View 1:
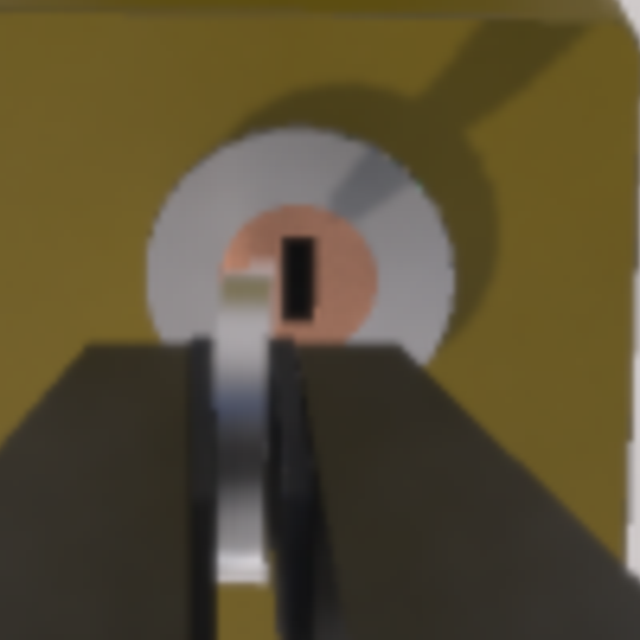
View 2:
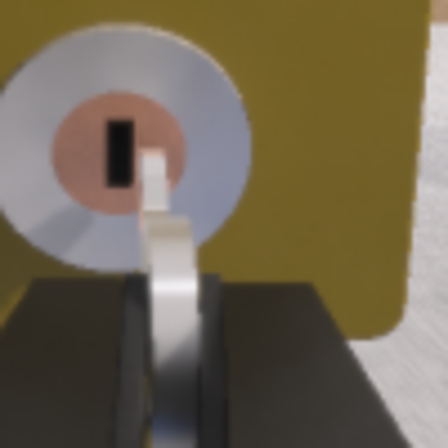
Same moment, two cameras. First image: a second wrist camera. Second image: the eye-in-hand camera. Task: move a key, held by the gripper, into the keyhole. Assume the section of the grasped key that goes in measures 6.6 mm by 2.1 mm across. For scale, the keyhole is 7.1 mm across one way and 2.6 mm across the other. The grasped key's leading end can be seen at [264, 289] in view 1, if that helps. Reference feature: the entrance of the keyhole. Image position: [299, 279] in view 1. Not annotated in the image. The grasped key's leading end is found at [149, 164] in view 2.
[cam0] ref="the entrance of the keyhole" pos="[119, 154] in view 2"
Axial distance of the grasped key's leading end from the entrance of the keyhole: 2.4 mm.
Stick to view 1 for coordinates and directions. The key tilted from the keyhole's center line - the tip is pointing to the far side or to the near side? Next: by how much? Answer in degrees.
2.3° to the far side
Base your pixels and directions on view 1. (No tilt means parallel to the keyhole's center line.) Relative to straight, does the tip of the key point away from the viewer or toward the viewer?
away
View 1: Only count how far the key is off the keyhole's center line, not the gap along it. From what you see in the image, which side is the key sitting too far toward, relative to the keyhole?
The left
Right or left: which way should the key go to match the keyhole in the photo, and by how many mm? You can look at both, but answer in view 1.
Right, 2.7 mm
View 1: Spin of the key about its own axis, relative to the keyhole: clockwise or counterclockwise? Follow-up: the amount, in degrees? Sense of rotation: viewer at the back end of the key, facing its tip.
0.0°
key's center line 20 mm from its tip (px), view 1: [253, 373]
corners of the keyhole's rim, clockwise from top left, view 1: [282, 237], [315, 237], [315, 322], [282, 321]
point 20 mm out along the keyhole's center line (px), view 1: [292, 372]
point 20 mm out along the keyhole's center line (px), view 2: [126, 256]
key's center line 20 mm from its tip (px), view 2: [160, 278]
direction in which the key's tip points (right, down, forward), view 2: [-0.09, -0.42, 0.91]
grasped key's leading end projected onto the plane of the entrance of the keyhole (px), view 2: [148, 154]
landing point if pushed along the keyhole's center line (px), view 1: [265, 279]
